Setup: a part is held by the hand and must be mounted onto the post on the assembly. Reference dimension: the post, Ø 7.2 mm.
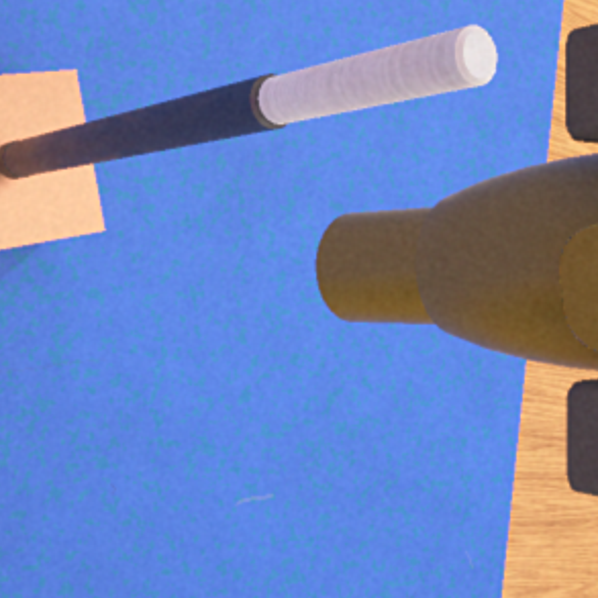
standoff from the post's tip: 0.9 mm
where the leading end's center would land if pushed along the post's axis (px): x=346, y=267
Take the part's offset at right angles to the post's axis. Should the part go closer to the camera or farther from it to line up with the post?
Farther
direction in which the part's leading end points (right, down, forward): [-0.73, 0.00, 0.68]
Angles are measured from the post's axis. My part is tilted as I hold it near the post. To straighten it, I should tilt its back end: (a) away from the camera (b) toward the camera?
b
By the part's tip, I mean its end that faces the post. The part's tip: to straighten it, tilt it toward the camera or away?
Away, by 8°.
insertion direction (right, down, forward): [-0.63, -0.01, 0.78]
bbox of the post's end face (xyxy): [463, 30, 496, 78]
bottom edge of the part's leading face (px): x=358, y=321
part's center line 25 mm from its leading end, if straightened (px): x=534, y=267
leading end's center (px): x=352, y=267
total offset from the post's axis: 32.5 mm
